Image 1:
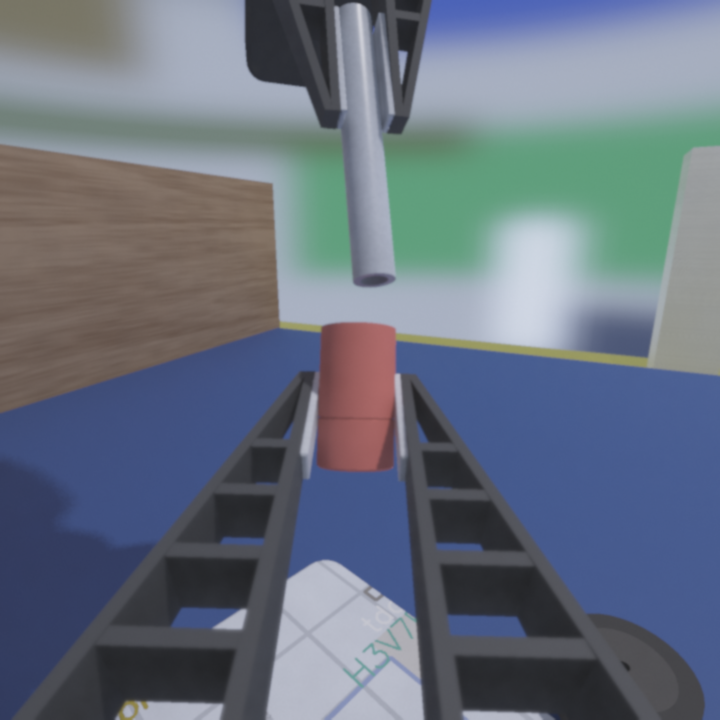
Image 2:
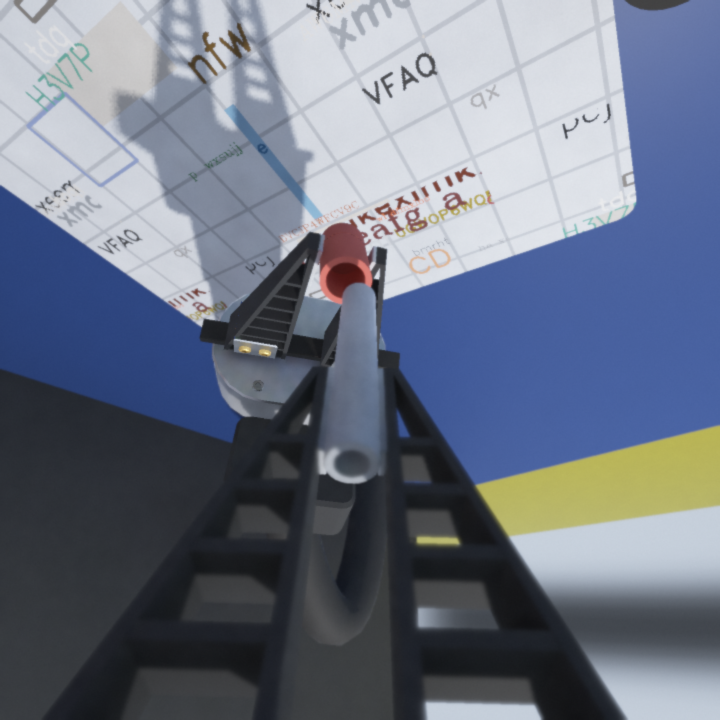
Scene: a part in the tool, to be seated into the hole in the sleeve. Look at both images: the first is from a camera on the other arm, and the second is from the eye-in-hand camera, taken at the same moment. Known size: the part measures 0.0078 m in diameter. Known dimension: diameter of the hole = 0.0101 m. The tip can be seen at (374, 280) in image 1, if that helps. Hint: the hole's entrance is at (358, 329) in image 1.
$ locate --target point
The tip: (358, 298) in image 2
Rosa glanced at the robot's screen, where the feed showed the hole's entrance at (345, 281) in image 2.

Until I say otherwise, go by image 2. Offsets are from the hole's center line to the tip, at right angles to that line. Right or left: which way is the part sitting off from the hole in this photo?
right
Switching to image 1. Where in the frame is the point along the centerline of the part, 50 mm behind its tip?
(353, 39)
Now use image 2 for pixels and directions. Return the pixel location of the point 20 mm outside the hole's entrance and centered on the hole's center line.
(349, 322)
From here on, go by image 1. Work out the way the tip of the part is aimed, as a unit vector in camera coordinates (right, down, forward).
[0.08, 0.98, -0.16]
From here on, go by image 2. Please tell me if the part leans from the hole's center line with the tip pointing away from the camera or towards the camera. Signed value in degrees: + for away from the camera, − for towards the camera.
5
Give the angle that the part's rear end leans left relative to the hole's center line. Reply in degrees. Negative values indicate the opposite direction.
4
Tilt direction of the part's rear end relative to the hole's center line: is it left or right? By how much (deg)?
Left, 4 degrees
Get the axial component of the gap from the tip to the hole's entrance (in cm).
0.90 cm
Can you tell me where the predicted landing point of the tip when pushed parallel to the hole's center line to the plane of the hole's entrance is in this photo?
(356, 280)
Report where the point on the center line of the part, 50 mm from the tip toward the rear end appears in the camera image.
(352, 441)
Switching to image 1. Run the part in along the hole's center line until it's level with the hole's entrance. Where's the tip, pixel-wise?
(373, 330)
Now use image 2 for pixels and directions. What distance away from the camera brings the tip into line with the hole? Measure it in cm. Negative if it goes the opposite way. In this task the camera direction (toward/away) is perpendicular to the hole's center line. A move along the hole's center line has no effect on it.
-0.03
